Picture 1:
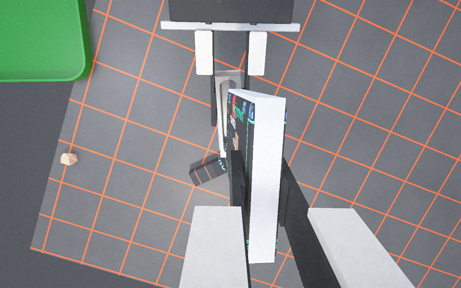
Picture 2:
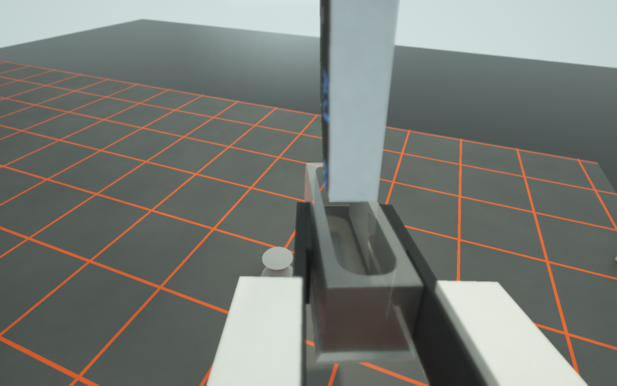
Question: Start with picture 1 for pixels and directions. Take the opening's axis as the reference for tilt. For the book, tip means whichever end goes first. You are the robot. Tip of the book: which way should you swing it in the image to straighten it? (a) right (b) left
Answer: a
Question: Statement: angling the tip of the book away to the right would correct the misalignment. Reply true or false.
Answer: true
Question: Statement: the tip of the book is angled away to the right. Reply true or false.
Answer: false
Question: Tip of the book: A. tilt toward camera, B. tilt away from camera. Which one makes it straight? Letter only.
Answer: A
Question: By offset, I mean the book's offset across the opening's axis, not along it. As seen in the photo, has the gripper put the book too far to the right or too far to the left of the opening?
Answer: It has put it too far to the right.
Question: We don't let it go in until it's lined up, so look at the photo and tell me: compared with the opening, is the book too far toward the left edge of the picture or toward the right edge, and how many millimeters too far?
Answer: Toward the right edge, 2.6 mm
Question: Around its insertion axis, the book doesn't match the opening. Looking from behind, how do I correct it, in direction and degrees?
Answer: Counter-clockwise by 4.8°
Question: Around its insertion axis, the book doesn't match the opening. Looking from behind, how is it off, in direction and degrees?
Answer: Clockwise by 4.8°
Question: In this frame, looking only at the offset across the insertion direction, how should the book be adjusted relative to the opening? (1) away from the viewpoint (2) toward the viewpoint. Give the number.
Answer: 2
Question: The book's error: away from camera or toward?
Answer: Away from the camera.
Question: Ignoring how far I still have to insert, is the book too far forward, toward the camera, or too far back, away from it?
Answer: It's too far back.
